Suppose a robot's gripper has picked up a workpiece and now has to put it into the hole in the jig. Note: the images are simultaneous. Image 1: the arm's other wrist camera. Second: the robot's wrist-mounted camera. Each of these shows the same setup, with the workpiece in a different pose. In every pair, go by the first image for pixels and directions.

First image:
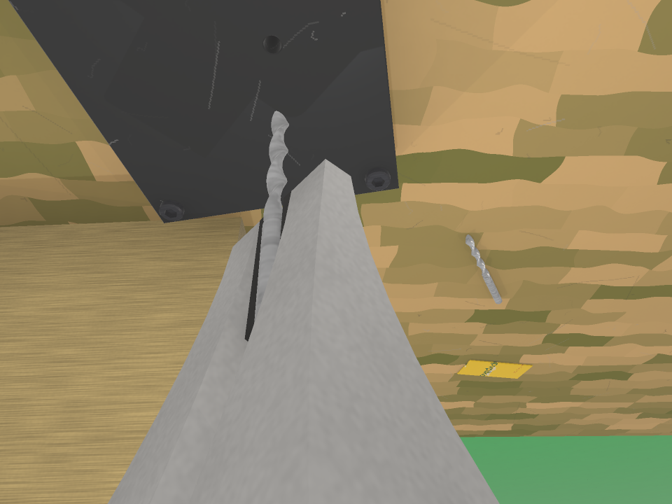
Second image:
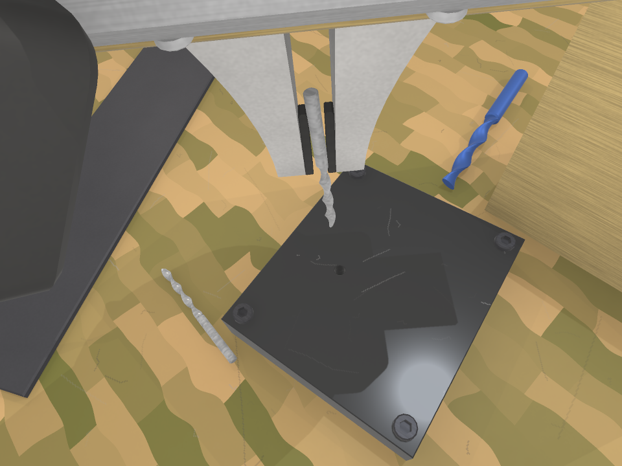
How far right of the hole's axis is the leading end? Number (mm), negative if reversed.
3.3
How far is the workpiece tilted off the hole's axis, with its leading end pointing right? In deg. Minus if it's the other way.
-1
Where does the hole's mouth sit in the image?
(272, 45)
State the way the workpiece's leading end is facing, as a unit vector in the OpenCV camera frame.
[-0.05, -0.74, 0.68]

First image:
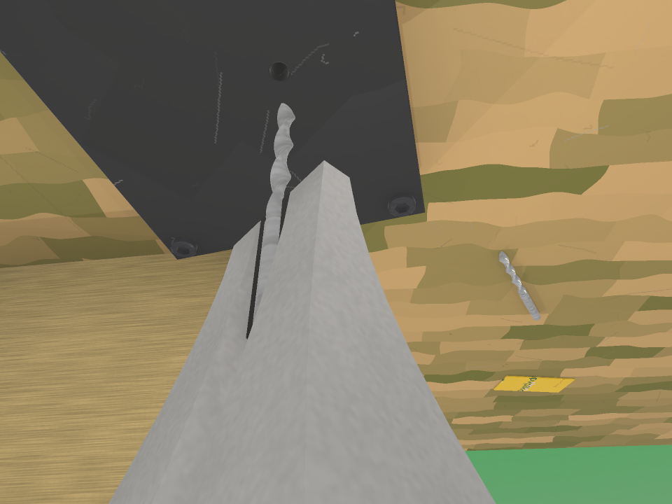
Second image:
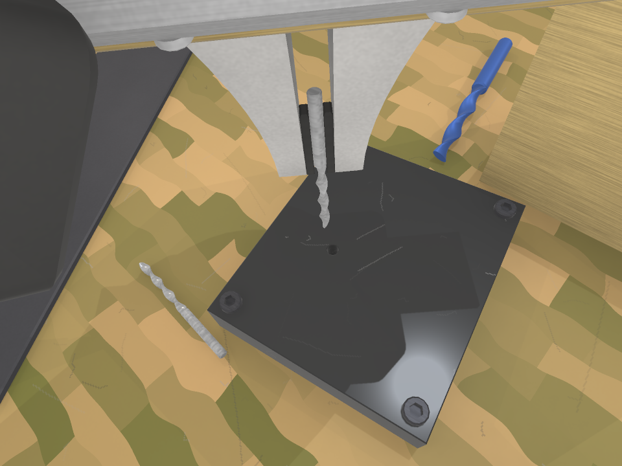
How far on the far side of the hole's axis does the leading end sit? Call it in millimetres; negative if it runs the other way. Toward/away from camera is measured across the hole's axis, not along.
-0.8
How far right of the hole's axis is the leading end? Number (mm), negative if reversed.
2.1
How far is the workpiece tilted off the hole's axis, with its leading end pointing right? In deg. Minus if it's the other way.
0
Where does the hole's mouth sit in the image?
(279, 72)
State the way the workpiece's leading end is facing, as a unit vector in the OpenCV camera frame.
[-0.02, -0.76, 0.64]

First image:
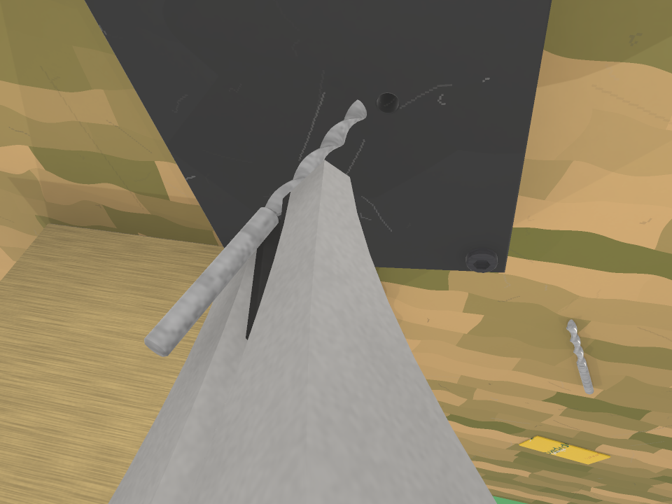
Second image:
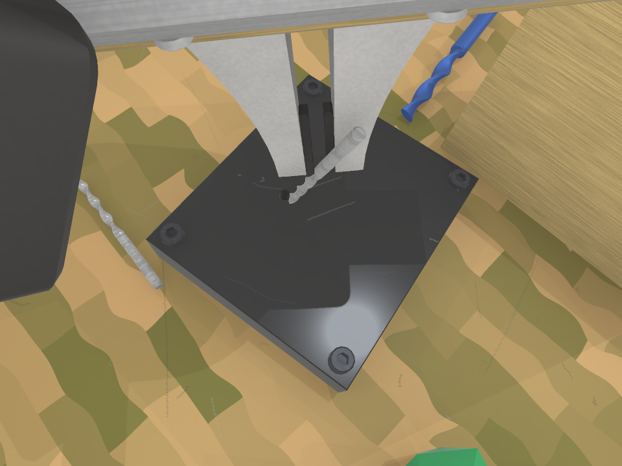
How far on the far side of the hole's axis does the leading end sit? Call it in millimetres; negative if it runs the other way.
-0.7
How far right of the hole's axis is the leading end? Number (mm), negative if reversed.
-4.0
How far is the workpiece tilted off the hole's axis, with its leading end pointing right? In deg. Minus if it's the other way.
17
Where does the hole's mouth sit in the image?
(387, 103)
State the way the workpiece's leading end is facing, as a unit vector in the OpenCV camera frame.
[0.48, -0.70, 0.53]
